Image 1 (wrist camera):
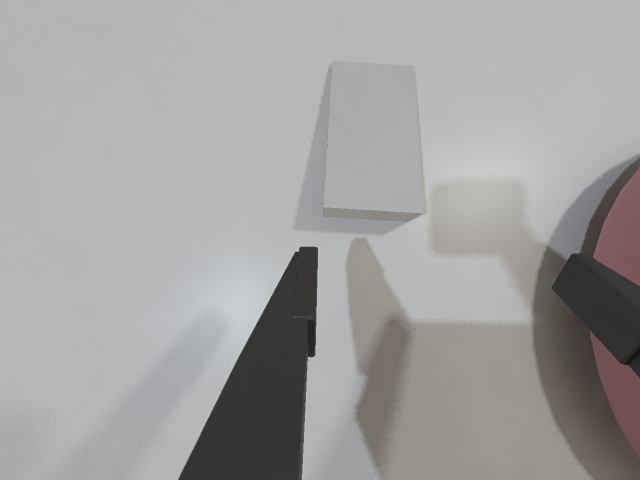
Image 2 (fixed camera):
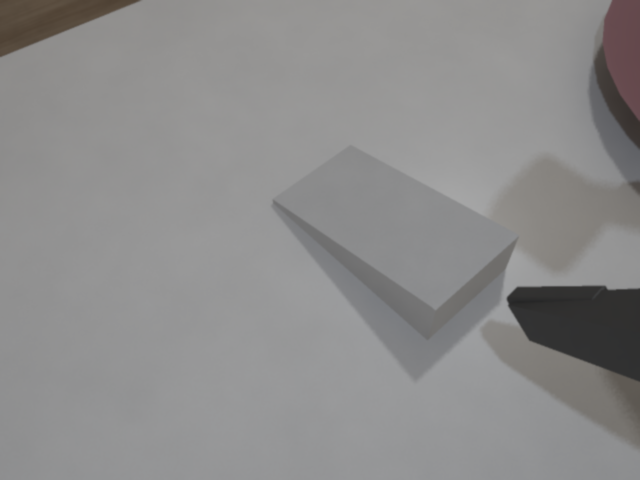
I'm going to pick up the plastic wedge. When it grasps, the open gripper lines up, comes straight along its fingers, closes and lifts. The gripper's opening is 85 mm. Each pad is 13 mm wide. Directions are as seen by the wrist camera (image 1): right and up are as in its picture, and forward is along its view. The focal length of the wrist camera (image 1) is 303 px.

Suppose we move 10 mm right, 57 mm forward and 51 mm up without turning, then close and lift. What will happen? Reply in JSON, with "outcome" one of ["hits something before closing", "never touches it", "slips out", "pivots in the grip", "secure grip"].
{"outcome": "hits something before closing"}

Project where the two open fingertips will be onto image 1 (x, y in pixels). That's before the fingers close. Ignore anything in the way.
(336, 162) and (493, 166)
